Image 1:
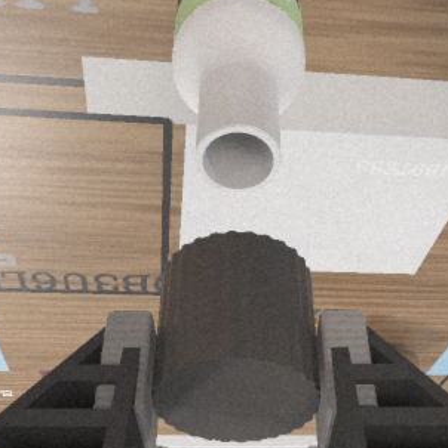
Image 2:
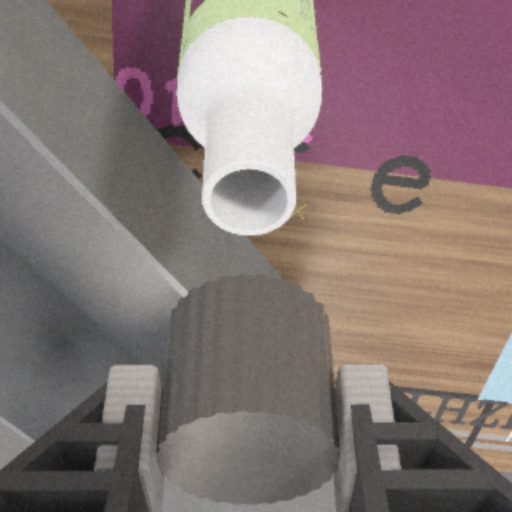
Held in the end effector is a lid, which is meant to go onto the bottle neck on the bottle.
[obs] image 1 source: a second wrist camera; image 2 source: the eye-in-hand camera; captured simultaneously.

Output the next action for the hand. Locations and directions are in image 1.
It's lined up and straight, so slide it straight on.
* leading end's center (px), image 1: (236, 283)
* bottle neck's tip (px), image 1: (238, 161)
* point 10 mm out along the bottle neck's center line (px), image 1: (237, 199)
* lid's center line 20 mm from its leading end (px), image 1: (236, 395)
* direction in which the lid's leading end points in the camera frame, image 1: [0.00, -0.81, 0.59]
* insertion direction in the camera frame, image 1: [0.00, -0.80, 0.60]
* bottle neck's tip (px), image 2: (249, 201)
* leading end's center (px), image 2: (249, 331)
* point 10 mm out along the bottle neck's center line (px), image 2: (248, 243)
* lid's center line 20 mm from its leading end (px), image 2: (248, 453)
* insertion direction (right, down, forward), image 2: [0.00, -0.81, 0.59]
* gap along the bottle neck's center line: 28 mm
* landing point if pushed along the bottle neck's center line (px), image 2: (249, 199)
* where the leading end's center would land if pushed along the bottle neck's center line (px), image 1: (237, 163)
